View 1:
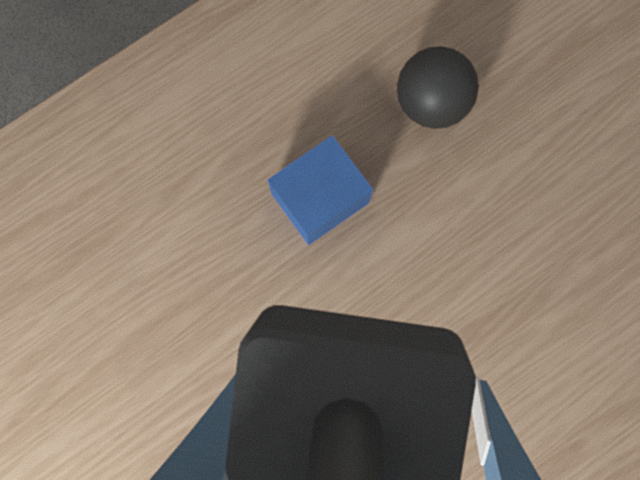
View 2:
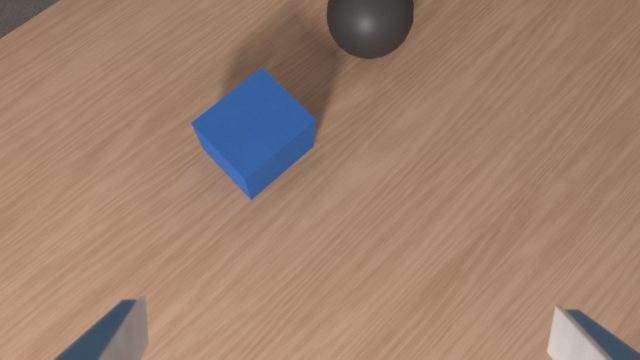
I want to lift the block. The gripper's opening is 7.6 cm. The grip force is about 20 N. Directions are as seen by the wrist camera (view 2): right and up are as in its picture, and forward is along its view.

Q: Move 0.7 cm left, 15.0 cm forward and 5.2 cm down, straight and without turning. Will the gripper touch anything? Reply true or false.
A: true

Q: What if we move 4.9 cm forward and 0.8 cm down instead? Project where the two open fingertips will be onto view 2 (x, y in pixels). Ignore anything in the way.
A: (207, 297) and (471, 303)

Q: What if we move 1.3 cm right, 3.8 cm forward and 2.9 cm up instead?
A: (247, 168) and (532, 177)

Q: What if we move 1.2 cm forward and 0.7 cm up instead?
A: (166, 272) and (522, 280)

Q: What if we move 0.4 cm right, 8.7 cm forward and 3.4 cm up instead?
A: (243, 158) and (452, 165)

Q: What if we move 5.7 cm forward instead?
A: (213, 266) and (463, 272)

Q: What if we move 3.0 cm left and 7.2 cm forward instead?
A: (133, 258) and (362, 263)

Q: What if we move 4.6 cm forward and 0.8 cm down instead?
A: (205, 303) and (474, 309)
